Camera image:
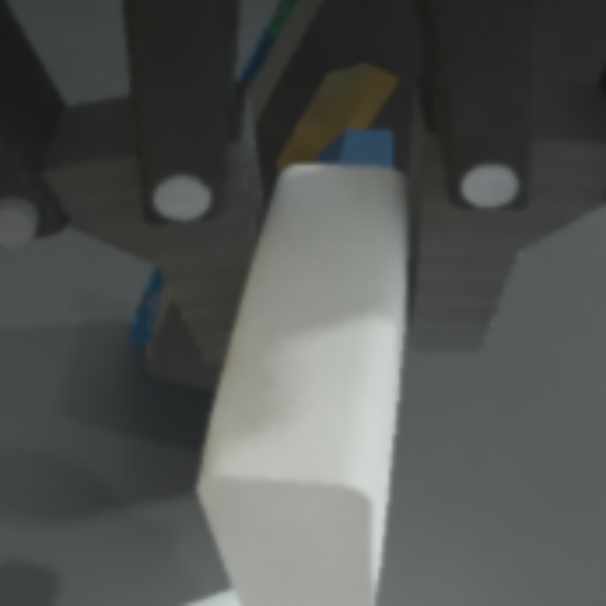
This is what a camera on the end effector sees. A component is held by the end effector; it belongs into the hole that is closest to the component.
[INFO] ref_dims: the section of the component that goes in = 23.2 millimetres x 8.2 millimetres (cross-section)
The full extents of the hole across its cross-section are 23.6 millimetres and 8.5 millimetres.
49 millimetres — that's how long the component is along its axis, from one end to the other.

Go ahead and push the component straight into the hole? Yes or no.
No. Swing the component's tail end 6° right and 3° to the near side, pivoting on its tip. Turn it 28° clockwise, as seen from its tail end. Shift the component 3.6 mm left. Then push it straight in.
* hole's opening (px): [329, 131]
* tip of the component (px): [356, 206]
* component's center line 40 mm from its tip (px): [309, 475]
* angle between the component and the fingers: 88°
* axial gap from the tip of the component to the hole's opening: 18.7 mm
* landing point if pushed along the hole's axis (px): [356, 133]
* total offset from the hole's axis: 3.6 mm
